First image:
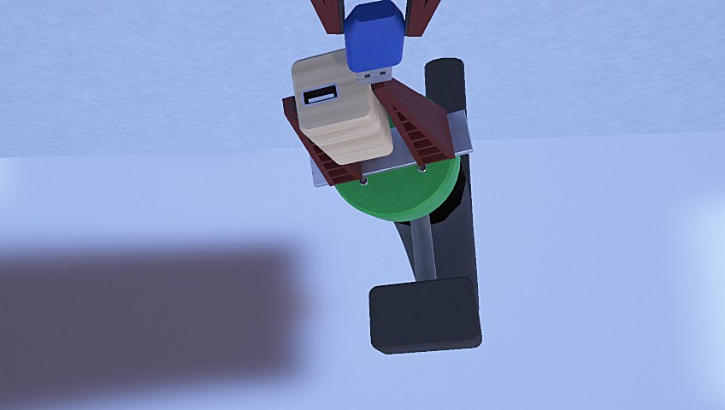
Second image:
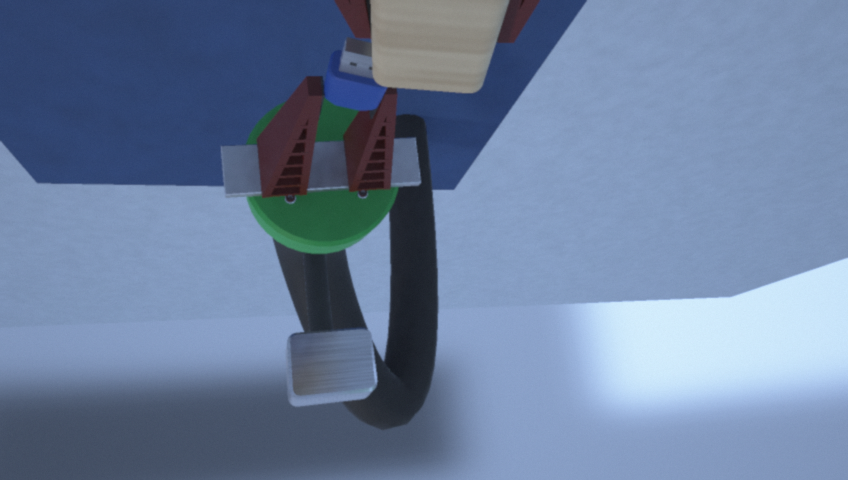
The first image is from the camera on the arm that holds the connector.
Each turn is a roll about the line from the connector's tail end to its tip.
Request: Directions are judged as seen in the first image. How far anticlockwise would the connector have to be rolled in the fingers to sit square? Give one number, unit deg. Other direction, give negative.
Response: -14

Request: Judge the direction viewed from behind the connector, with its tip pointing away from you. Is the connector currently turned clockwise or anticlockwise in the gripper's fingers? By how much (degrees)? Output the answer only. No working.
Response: anticlockwise, 14°

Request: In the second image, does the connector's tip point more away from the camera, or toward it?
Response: toward

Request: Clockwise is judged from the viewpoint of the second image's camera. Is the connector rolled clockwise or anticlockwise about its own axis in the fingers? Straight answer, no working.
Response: clockwise

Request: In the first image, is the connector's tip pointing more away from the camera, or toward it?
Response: away
